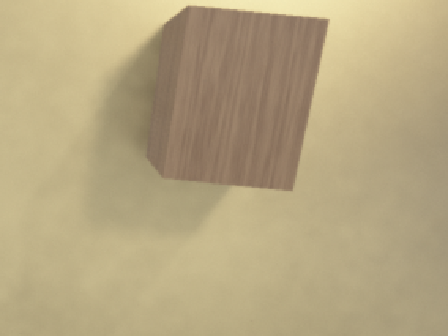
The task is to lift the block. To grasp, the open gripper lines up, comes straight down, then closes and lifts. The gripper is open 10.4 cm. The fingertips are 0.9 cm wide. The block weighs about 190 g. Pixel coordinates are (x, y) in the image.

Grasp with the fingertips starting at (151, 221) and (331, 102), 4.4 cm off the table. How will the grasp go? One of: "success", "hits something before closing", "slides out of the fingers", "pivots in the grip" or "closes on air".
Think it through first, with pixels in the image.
Way in: clear.
The fingers overlap it by 2.9 cm from their tips.
They meet a corner or a slope.
That's too steep for friction to hold.
Answer: slides out of the fingers
